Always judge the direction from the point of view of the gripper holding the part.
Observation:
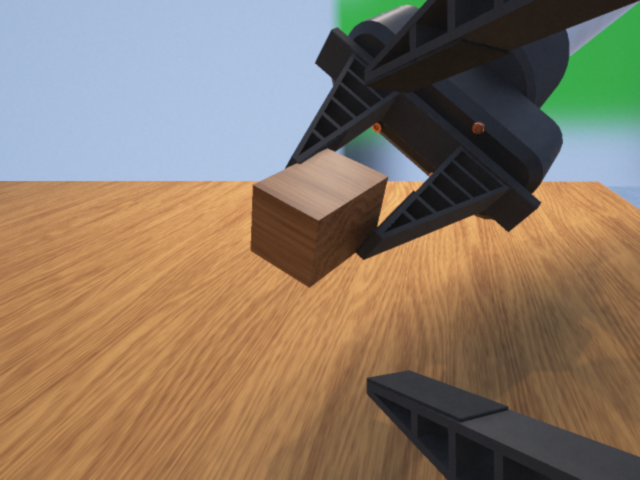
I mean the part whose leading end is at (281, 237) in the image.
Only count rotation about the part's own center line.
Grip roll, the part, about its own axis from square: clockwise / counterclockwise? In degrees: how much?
23° clockwise
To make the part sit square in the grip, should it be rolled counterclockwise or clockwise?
counterclockwise
